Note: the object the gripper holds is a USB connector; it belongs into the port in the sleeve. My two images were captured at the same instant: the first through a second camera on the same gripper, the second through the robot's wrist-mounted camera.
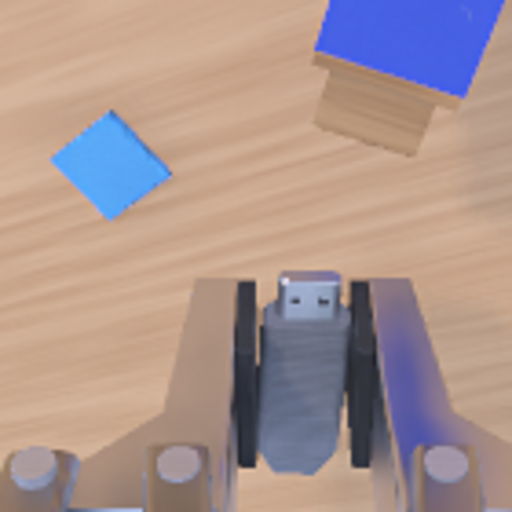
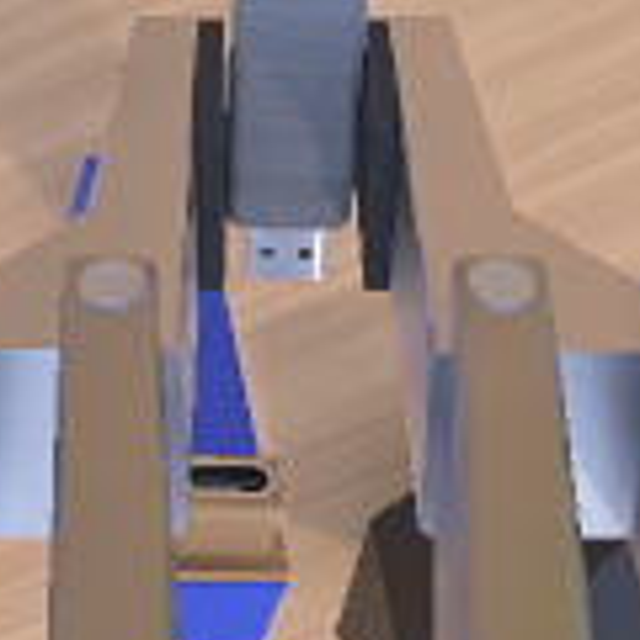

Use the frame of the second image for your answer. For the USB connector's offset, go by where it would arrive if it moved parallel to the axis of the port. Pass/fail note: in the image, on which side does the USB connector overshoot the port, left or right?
Left

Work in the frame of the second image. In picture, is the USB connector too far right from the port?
No

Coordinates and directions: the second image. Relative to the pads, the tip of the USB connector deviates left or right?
left

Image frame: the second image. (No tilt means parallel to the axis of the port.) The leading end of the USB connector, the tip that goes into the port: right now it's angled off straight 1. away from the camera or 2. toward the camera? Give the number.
2

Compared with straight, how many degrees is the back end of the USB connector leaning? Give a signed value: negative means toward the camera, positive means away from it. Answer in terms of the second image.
+2°

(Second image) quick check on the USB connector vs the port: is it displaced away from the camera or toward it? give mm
away from the camera, 4.2 mm

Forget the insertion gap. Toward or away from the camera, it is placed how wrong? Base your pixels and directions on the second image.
Too far away from the camera

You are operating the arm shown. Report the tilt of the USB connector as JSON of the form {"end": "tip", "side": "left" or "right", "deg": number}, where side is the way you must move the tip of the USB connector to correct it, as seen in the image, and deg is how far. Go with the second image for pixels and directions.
{"end": "tip", "side": "left", "deg": 14}

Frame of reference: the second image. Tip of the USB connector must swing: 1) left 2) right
1

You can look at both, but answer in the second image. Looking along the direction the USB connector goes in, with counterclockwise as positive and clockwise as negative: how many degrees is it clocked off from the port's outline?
-11°

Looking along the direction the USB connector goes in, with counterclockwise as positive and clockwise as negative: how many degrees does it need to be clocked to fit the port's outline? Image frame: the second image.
11°

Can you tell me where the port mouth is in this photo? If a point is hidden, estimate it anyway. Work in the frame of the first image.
(365, 131)

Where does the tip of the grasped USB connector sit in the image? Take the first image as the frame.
(310, 275)

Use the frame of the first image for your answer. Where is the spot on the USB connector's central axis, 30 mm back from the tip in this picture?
(297, 425)

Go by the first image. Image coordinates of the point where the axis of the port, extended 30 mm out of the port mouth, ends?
(293, 330)

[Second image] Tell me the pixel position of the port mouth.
(228, 478)

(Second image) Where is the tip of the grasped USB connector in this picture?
(283, 272)

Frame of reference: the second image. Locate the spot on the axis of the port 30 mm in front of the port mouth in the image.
(309, 268)

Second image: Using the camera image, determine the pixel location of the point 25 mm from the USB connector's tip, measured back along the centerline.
(296, 52)

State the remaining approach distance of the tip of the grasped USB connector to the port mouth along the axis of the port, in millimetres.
24.5 mm

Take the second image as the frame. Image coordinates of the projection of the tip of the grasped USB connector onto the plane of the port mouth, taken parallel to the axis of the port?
(221, 438)

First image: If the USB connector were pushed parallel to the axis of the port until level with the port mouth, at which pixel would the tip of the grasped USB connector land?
(369, 113)
